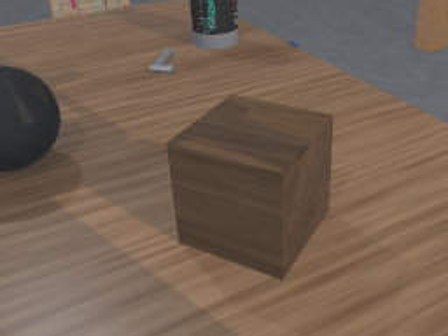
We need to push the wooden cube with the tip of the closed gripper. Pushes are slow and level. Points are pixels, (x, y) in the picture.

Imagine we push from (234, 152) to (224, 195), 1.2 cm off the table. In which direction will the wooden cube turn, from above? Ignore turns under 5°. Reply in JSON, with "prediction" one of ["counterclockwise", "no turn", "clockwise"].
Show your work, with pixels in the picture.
In the picture, it goes mostly down.
The center of mass is at (254, 179). Projected to the push's height, it's at (255, 207).
The push's line passes left of the center of mass.
Pushing down, left of the center of mass, turns it counterclockwise.
Answer: {"prediction": "counterclockwise"}
